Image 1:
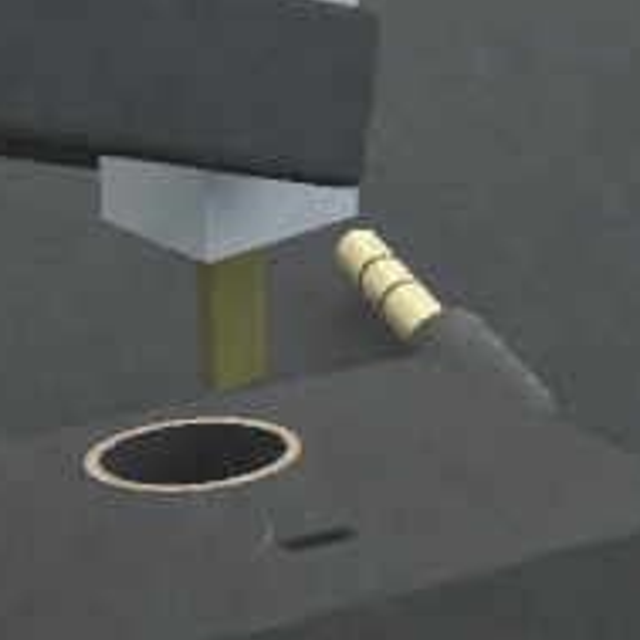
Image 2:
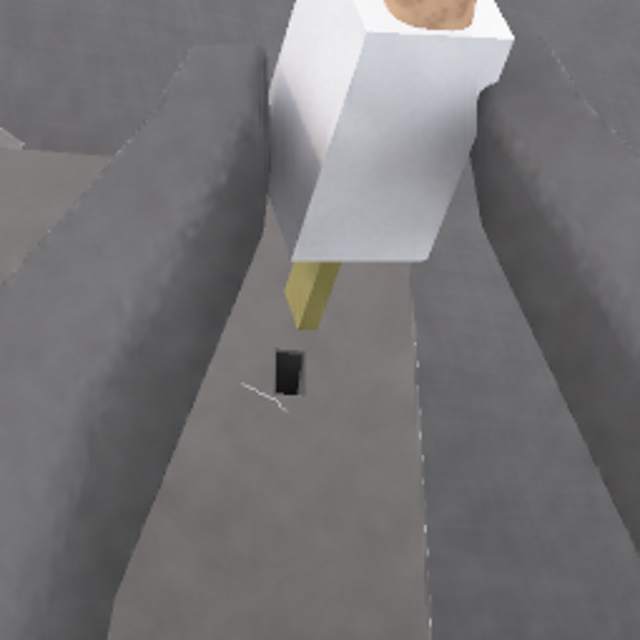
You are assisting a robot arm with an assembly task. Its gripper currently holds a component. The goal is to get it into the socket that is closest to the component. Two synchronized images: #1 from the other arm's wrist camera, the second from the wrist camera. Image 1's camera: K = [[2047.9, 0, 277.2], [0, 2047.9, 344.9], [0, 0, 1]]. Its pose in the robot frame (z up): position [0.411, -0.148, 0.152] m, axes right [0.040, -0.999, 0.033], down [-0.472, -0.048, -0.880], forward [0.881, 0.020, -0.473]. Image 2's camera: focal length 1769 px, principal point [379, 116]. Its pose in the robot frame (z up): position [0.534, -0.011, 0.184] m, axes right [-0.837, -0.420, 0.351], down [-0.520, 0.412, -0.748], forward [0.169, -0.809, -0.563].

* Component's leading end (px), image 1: [233, 381]
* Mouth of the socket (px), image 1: [317, 538]
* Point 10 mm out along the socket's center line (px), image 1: [310, 428]
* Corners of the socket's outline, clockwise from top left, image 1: [278, 541], [342, 525], [357, 535], [292, 551]
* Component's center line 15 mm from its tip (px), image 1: [229, 211]
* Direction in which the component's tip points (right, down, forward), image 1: [0.01, 0.91, 0.40]
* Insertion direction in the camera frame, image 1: [0.07, 0.96, 0.28]
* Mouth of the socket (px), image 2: [289, 372]
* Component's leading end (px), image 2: [300, 310]
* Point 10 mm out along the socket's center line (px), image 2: [298, 304]
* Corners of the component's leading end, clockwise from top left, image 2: [284, 291], [303, 291], [317, 330], [297, 331]
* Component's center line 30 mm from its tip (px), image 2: [381, 75]
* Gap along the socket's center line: 1.5 cm
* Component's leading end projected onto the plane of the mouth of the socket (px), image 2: [286, 418]
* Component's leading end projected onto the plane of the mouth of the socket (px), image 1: [247, 554]

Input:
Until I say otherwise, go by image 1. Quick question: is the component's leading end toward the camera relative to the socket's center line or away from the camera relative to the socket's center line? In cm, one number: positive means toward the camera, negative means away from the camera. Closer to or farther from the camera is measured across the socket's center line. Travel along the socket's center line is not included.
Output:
0.3

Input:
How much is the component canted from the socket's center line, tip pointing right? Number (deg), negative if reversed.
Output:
-3

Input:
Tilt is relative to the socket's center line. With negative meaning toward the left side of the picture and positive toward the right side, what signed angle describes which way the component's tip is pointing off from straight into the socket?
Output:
-3°

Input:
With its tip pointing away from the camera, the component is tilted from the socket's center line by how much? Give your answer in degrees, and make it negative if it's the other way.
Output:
8

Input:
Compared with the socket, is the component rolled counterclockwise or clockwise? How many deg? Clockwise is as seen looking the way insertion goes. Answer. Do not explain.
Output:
Counterclockwise, 15°

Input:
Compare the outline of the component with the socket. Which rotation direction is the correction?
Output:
Clockwise

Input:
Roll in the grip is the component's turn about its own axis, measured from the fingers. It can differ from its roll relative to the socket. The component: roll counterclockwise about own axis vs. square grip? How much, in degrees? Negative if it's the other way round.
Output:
15
